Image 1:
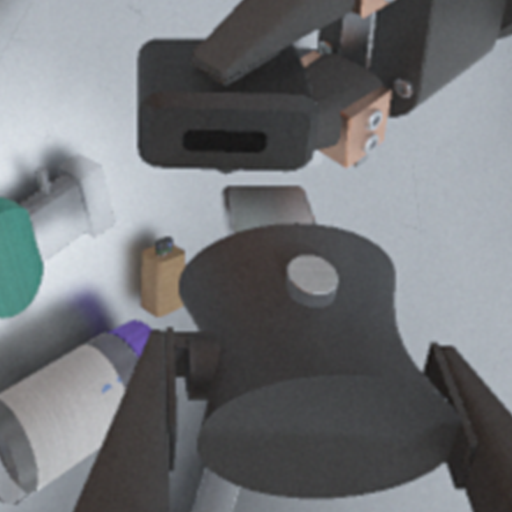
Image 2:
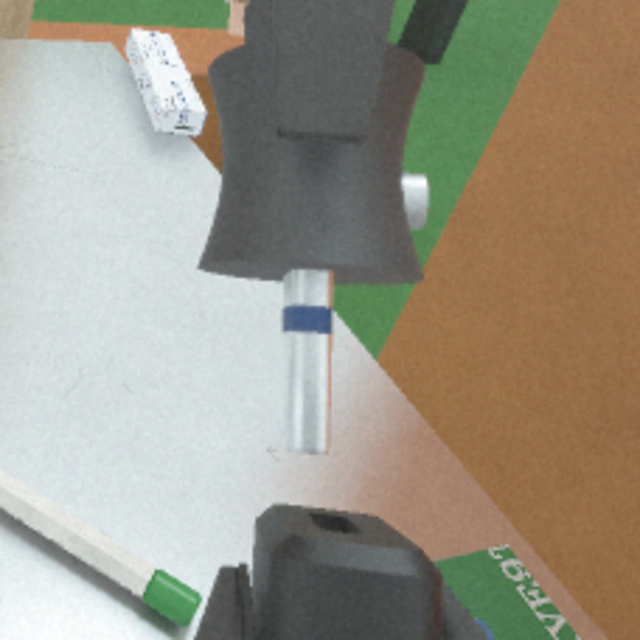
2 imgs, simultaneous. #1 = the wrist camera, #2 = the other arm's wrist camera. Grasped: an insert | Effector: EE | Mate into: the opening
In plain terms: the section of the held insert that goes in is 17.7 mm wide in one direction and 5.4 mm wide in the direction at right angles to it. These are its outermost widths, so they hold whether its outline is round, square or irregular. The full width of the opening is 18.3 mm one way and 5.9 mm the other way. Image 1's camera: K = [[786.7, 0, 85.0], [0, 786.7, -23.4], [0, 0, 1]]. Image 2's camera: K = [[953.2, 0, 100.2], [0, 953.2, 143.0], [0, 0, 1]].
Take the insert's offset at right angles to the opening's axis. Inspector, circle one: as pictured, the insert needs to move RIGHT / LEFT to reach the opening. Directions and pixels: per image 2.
Right
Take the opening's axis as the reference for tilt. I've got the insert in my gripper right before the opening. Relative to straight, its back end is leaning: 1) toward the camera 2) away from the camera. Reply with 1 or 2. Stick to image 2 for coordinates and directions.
1
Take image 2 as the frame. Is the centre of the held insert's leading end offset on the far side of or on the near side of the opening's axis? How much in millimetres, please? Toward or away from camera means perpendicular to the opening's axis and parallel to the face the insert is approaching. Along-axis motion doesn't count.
Near side, 7.7 mm
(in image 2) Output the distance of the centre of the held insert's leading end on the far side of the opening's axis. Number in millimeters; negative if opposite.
-7.7
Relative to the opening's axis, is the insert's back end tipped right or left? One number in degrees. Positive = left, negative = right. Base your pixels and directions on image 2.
1
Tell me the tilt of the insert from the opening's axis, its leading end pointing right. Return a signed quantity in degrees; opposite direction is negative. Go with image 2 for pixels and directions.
1
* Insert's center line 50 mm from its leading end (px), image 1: [326, 430]
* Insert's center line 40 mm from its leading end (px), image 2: [310, 155]
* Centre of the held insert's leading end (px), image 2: [302, 446]
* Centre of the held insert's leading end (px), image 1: [262, 194]
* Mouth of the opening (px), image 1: [224, 141]
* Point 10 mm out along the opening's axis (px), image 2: [337, 447]
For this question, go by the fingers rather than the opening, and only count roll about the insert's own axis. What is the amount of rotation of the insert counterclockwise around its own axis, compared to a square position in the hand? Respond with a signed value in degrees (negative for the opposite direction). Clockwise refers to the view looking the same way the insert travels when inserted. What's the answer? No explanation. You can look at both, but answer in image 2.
0
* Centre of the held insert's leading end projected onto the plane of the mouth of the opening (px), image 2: [298, 525]
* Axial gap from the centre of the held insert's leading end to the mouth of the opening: 9.9 mm
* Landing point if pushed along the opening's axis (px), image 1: [255, 162]
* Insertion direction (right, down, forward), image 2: [-0.10, 0.97, -0.23]
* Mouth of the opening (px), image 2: [334, 522]
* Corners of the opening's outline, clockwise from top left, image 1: [182, 129], [268, 131], [266, 153], [181, 151]
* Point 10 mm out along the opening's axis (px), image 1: [230, 172]
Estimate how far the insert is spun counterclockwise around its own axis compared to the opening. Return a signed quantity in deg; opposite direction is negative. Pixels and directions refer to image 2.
0
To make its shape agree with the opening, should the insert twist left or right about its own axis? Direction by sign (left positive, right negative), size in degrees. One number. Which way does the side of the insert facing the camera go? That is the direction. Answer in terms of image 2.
0
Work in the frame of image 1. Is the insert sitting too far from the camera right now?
Yes
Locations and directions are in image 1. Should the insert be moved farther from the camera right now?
No
